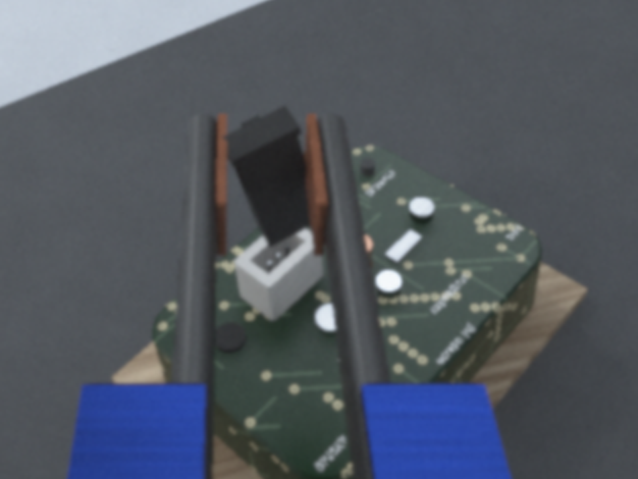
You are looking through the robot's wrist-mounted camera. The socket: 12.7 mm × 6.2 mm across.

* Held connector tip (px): (291, 224)
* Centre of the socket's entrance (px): (277, 250)
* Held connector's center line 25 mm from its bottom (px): (263, 146)
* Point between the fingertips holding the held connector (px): (266, 138)
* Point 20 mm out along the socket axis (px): (270, 191)
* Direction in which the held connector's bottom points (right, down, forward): [0.24, 0.68, 0.70]
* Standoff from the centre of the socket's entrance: 27.6 mm
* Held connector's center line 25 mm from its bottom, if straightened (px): (281, 132)
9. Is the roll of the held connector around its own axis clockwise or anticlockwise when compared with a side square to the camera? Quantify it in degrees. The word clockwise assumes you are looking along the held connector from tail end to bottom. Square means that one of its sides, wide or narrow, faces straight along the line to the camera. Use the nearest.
Anticlockwise, 10 degrees
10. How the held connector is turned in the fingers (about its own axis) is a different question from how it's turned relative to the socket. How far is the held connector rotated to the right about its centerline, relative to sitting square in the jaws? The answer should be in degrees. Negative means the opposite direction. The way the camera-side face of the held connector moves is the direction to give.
23
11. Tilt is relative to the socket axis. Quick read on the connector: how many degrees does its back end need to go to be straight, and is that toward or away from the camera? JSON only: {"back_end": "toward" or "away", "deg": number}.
{"back_end": "away", "deg": 6}
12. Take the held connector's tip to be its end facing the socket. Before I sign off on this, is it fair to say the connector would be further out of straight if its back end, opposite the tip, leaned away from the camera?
No
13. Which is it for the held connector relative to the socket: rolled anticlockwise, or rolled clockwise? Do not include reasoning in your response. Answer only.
Clockwise
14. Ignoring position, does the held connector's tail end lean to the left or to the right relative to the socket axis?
Left
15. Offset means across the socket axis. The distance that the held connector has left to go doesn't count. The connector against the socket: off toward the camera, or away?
toward the camera
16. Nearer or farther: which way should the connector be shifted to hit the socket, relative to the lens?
Farther
